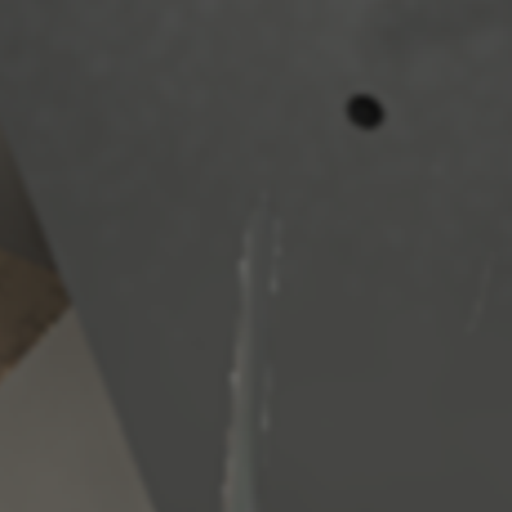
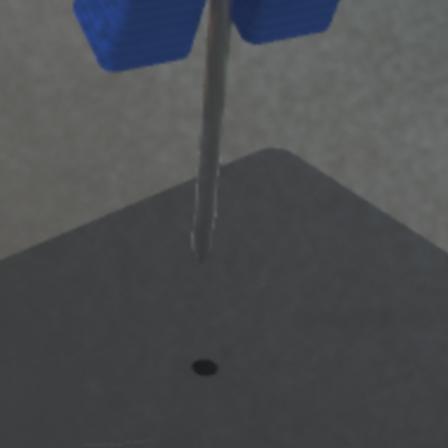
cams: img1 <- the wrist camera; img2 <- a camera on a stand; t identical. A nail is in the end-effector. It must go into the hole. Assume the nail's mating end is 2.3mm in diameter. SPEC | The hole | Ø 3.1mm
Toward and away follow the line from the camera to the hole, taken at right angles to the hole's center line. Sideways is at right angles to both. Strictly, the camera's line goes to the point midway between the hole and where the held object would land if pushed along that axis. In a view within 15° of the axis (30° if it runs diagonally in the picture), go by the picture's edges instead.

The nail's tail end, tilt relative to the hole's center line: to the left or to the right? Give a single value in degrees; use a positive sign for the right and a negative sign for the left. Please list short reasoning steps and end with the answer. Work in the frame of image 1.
Tip at [265, 193]
20 mm back along its center line: [250, 399]
If it were straight, that would be at [160, 350]
The difference has a component of 101.7 px to the right
At about 15.5 px/mm, that's 101.7 / 15.5 = 6.6 mm
Its tail end leans asin(6.6 / 20) = 19° that way, so its tip points to the left
Answer: 19
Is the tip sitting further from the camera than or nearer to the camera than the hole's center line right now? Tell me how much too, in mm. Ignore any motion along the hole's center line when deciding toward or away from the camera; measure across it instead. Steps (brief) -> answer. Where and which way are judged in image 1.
Image 1: tip at [265, 193], hole at [365, 111]
Image 2: tip at [200, 262], hole at [204, 367]
Let g be the gap along the axis, d the offset away from image 1's camera, and s the offset to the right in image 1
s ≈ -2.9 mm
In image 1 it looks 8.7 mm out along the axis: 0.56 g + 0.83 d + 0.01 s = 8.7
In image 2 it looks 11.7 mm out along the axis: 0.78 g - 0.62 s = 11.7
Solving: g = 12.7 mm, d = 2.0 mm
Answer: 2.0 mm further
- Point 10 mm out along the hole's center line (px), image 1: [322, 178]
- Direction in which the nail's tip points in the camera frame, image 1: [-0.04, -0.66, 0.75]
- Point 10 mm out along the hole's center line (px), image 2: [213, 298]
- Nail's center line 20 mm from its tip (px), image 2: [209, 153]
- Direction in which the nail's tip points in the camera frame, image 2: [0.14, 0.51, 0.85]
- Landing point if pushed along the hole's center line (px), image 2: [190, 350]
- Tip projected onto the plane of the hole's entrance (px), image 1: [321, 108]
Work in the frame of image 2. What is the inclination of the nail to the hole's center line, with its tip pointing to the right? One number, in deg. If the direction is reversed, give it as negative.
1
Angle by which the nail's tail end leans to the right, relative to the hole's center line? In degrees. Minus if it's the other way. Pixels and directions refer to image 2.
-1
